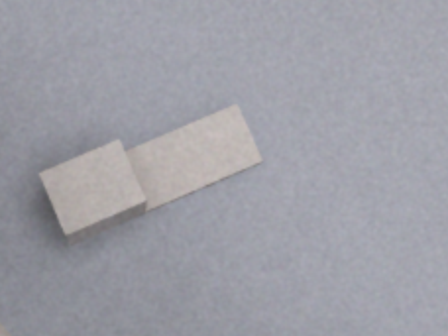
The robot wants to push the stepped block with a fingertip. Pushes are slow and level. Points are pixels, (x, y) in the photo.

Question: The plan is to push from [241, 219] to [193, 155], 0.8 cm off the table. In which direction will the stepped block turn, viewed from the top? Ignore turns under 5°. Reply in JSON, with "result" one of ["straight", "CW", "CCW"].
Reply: {"result": "CCW"}
